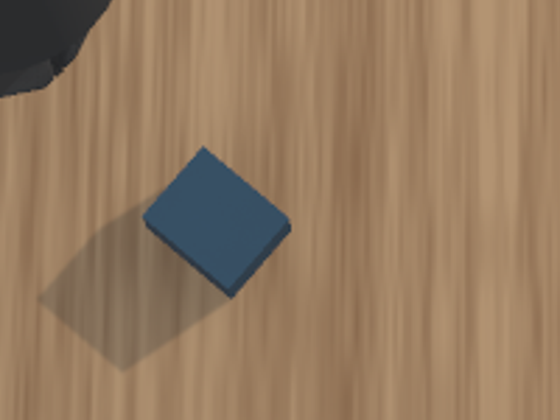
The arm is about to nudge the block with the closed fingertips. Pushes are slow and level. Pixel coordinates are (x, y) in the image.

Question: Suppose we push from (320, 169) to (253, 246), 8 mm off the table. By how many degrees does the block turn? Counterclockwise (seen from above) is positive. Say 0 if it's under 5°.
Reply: -44
